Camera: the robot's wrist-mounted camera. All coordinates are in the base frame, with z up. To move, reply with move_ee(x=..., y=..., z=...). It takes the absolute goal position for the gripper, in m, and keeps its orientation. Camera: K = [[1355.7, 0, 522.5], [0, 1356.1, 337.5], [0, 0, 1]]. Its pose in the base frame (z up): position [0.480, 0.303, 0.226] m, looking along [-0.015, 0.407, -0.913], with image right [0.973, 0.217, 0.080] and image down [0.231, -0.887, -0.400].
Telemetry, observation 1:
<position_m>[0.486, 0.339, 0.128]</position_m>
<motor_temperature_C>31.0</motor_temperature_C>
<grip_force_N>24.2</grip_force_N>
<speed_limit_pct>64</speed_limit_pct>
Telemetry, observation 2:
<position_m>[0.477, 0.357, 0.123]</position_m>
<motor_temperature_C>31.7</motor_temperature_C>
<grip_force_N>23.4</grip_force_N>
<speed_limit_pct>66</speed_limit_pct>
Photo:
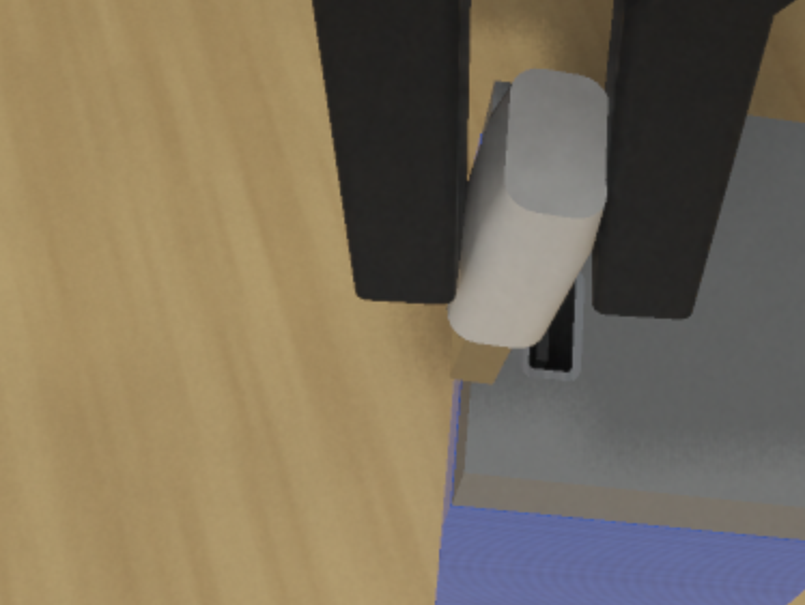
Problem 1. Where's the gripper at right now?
[0.477, 0.357, 0.123]
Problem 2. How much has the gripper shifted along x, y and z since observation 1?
[-0.009, 0.018, -0.005]
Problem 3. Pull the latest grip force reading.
23.4 N
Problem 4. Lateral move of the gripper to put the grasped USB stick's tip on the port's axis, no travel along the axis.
move_ee(x=0.486, y=0.371, z=0.122)
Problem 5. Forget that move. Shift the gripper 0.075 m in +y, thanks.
move_ee(x=0.477, y=0.432, z=0.123)
